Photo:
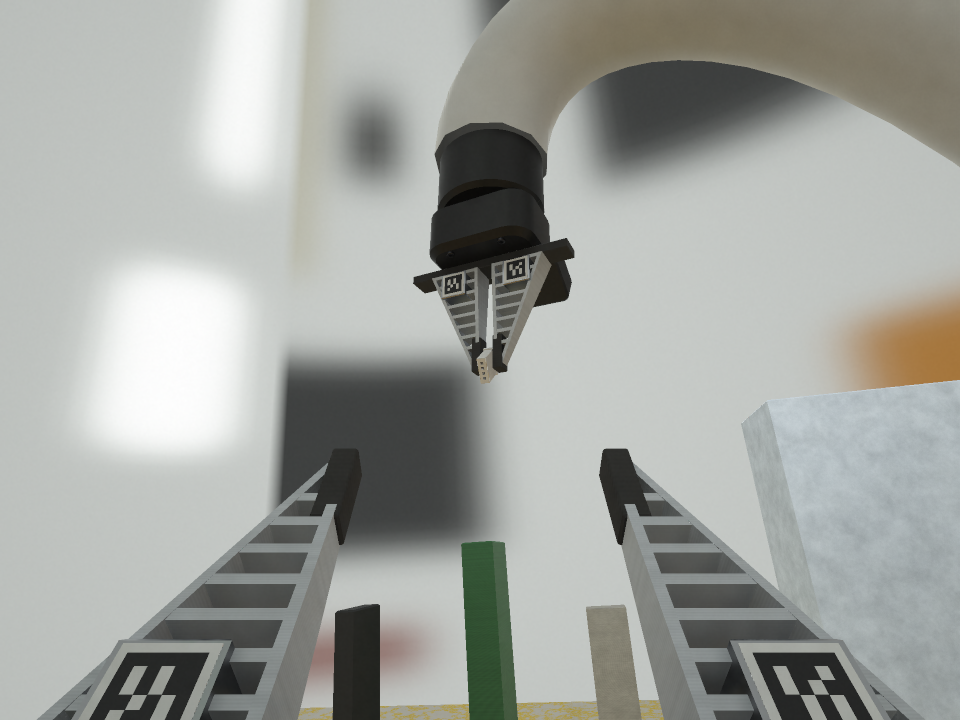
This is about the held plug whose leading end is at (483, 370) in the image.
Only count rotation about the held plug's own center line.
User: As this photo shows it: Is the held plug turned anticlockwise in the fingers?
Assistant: no
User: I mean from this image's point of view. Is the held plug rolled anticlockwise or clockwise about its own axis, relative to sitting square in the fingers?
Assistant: clockwise
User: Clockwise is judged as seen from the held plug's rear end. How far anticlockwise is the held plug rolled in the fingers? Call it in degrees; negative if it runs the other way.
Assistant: 6
